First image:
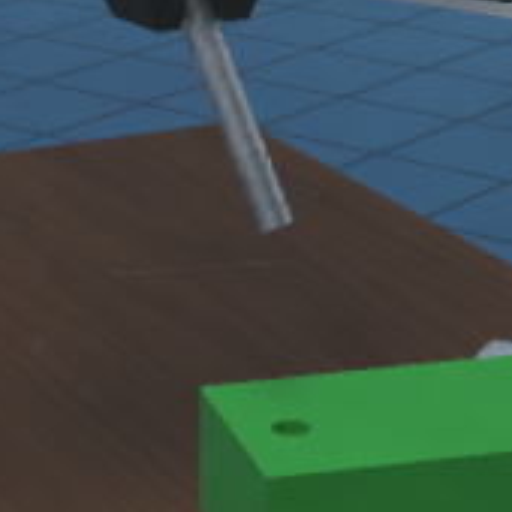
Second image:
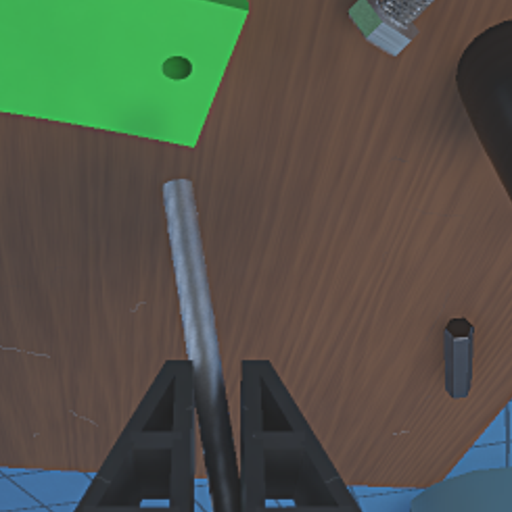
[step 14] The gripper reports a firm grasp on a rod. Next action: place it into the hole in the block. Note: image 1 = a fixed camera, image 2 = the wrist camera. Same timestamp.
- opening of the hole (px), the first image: (291,427)
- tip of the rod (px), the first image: (276,227)
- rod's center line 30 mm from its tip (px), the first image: (196,17)
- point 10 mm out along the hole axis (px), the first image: (291,358)
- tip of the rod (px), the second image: (177,185)
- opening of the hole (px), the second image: (177,68)
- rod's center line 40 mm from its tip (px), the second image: (217,443)
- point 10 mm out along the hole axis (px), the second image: (175,102)
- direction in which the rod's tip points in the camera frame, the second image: [-0.16, -0.99, 0.07]
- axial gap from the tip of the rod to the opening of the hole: 28.1 mm
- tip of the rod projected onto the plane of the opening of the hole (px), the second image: (182,77)
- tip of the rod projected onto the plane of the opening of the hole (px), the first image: (277,424)
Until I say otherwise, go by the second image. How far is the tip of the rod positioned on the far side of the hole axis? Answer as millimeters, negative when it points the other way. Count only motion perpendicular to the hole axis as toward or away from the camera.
2.0
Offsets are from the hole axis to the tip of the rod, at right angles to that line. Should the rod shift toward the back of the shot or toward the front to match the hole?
Toward the front
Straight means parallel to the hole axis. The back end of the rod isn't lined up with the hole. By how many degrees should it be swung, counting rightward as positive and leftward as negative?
-11°
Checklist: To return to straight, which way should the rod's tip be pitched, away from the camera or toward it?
The tip should be pitched 23° away from the camera.
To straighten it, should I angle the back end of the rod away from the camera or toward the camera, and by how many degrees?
Toward the camera, 23 degrees
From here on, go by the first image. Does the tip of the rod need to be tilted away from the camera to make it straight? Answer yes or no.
yes
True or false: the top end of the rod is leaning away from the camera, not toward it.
True
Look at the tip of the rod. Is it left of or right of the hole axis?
left
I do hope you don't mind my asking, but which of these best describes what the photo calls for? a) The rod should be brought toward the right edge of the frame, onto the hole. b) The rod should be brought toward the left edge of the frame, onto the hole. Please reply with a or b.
a
